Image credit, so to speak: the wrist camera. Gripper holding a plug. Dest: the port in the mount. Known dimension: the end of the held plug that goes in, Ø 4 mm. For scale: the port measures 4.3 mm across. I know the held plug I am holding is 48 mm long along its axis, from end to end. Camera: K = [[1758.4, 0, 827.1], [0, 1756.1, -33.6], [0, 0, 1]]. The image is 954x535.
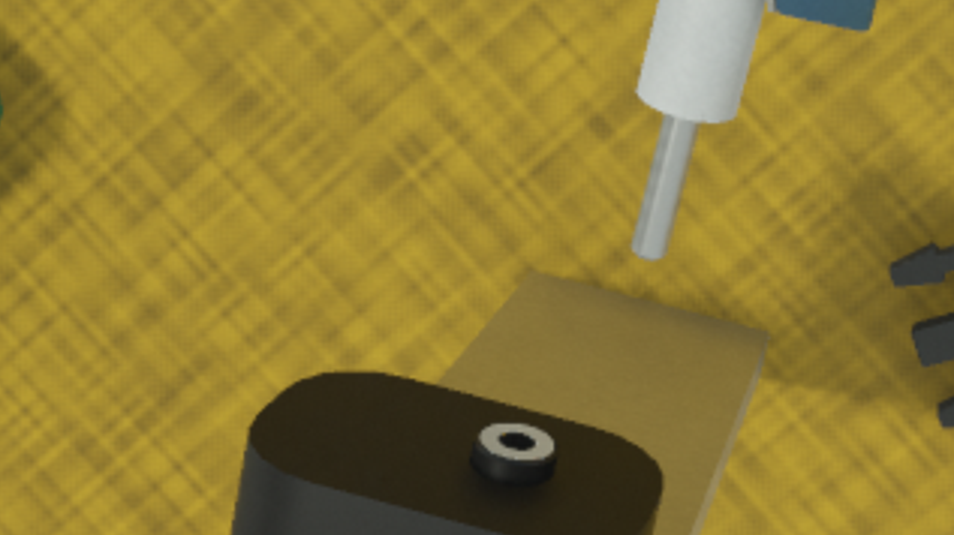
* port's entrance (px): (517, 441)
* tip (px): (647, 254)
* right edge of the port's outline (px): (536, 444)
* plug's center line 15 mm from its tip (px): (680, 127)
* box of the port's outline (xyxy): [498, 432, 536, 450]
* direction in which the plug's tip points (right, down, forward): [-0.25, 0.94, 0.24]
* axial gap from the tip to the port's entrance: 24.9 mm
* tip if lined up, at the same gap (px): (560, 232)
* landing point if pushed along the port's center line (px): (602, 464)
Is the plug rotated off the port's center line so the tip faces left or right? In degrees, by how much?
left, 2 deg
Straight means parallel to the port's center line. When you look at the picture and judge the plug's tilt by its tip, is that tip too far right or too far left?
The tip is too far left.
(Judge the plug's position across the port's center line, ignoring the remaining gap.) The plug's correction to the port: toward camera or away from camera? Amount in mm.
Away from camera, 1.7 mm.
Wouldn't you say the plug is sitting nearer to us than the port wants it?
Yes
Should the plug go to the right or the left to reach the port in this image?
The left
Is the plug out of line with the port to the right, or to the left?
right
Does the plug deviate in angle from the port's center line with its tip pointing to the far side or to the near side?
far side
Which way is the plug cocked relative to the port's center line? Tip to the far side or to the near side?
far side
